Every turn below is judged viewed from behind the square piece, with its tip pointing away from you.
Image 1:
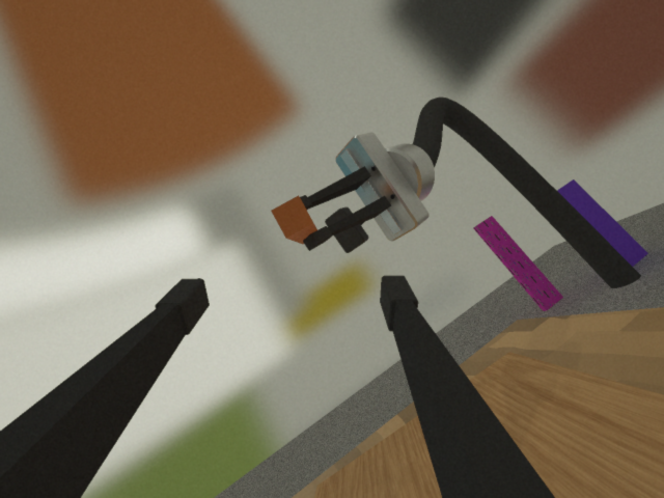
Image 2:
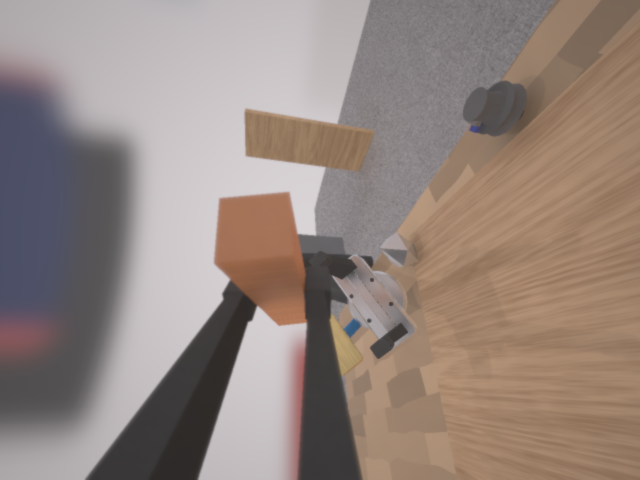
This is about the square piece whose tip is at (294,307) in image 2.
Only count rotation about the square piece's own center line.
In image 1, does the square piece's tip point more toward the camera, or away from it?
toward
